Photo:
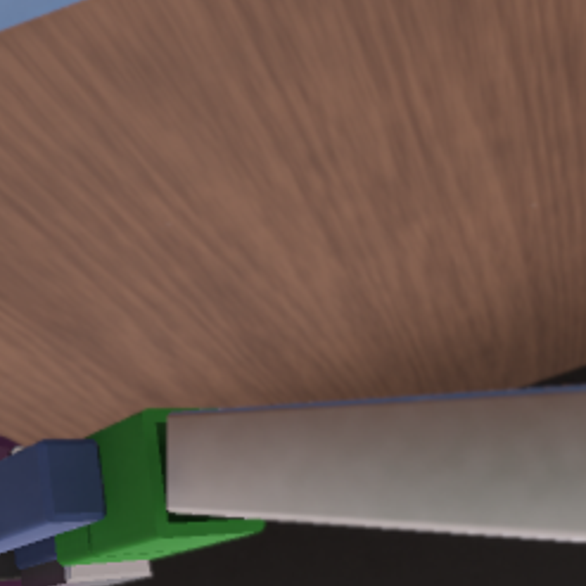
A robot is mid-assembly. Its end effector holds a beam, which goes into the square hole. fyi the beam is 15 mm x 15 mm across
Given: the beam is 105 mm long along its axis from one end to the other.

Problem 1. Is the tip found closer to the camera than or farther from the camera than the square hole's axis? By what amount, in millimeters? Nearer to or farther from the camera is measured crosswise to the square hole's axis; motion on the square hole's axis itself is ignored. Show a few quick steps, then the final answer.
Tip at (209, 462), square hole at (204, 471)
Gap along the axis ≈ 7.0 mm
Pushed straight in, it lands at (184, 471)
Its miss has a component of 19.0 px closer to the camera
Scale that way ≈ 5.27 px/mm
Offset = 19.0 / 5.27 = 3.6 mm
So: closer, 3.6 mm
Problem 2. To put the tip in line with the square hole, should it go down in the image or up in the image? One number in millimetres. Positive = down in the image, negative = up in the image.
1.1
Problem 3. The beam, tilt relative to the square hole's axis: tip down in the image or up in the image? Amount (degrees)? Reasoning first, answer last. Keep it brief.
Tip at (209, 462)
50 mm back along its center line: (447, 462)
If it were straight, that would be at (442, 379)
The difference has a component of 80.6 px down in the image
At about 8.6 px/mm, that's 80.6 / 8.6 = 9.4 mm
Its rear end leans asin(9.4 / 50) = 11° that way, so its tip points up in the image
So: up, 11°
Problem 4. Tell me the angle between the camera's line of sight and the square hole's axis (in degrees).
35°
